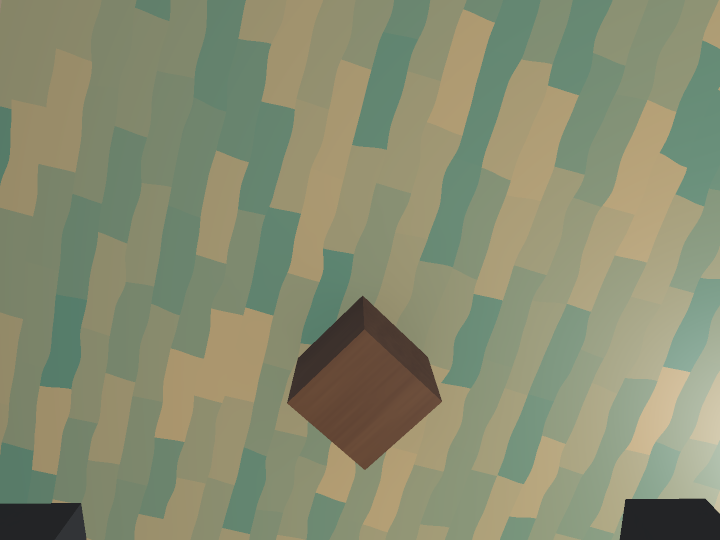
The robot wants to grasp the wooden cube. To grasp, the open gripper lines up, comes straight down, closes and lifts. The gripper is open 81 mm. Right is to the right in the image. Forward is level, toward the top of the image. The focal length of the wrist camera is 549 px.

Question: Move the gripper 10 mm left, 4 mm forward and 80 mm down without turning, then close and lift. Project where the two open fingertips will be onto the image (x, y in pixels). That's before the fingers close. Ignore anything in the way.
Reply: [181, 320] and [459, 319]

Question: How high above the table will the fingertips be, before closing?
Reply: 9 mm

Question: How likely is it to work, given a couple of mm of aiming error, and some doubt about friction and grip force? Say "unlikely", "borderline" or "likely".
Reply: unlikely
